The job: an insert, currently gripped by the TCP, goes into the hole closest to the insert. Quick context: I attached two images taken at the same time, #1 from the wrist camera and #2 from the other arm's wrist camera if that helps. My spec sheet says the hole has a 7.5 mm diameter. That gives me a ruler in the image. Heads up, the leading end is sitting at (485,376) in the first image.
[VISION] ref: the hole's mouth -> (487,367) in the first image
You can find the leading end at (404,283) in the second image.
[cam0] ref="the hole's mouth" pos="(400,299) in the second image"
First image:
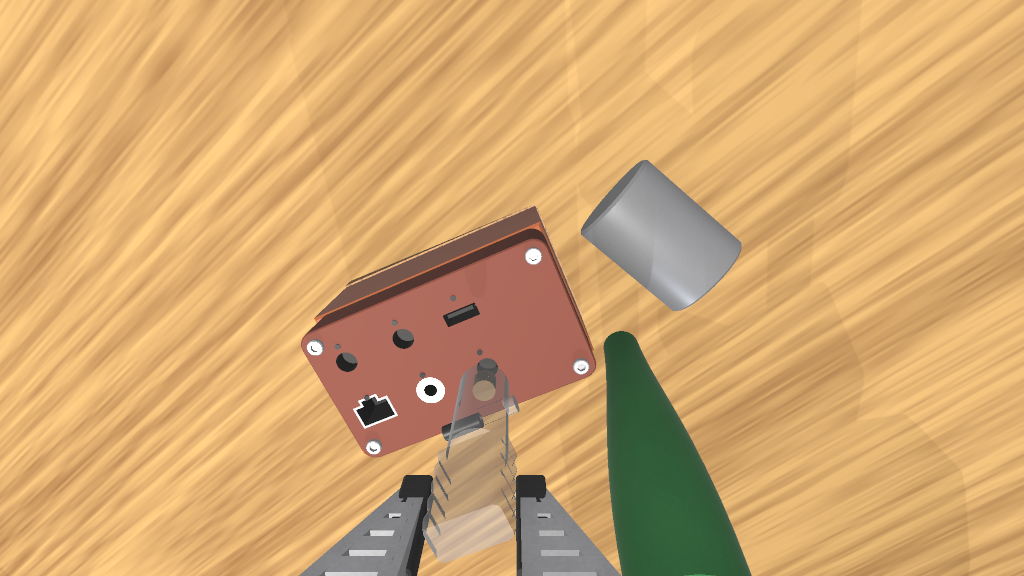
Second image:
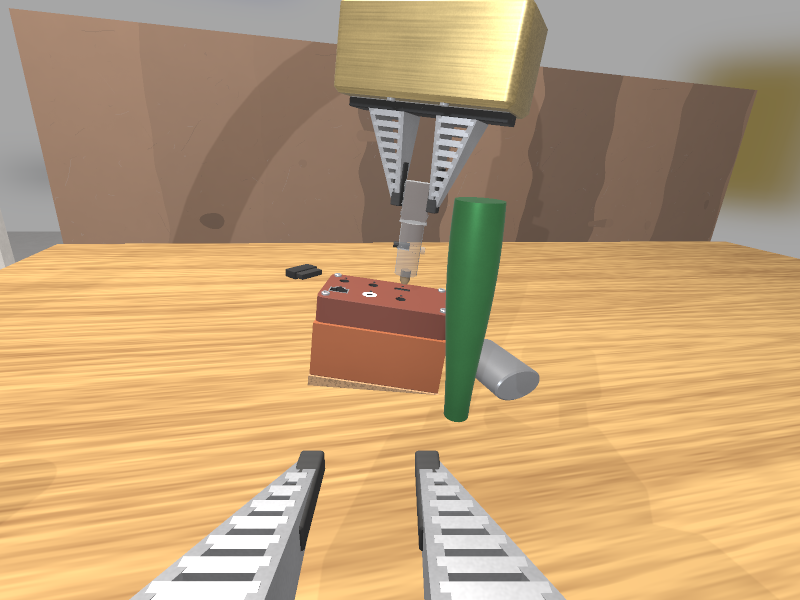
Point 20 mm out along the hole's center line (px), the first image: (484,395)
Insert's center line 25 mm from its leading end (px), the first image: (481,415)
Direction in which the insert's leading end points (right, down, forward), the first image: [0.00, -0.29, 0.96]
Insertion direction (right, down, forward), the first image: [0.00, -0.29, 0.96]
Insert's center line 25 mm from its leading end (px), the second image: (409,249)
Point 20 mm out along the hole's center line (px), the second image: (404,272)
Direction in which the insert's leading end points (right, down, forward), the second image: [-0.14, 0.93, 0.35]
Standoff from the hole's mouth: 11.4 mm
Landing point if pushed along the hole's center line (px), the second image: (402,298)
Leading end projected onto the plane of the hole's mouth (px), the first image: (487,361)
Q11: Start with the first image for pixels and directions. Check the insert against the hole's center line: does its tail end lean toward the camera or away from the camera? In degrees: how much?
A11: 0°
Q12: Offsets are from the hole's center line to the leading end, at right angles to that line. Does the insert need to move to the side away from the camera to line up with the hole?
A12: Yes
